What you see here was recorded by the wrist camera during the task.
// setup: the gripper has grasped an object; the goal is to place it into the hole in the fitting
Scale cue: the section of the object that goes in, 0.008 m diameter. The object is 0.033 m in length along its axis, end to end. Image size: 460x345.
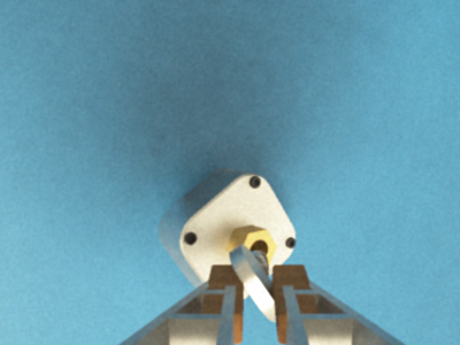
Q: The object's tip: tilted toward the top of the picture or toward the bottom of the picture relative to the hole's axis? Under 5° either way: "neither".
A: Up
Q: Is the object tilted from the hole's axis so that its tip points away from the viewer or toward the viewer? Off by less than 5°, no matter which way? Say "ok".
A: Away
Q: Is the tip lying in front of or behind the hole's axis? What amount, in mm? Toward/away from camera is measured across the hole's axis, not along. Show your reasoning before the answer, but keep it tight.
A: Tip at [257, 260], hole at [259, 250]
Gap along the axis ≈ 5.5 mm
Pushed straight in, it lands at [248, 257]
Its miss has a component of 6.9 px toward the viewer
Scale that way ≈ 2.22 px/mm
Offset = 6.9 / 2.22 = 3.1 mm
Answer: 3.1 mm in front
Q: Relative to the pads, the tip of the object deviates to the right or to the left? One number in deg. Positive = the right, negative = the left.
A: 0
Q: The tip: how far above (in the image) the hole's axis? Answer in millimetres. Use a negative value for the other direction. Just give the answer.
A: -3.6
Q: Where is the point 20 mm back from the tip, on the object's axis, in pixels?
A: [258, 279]
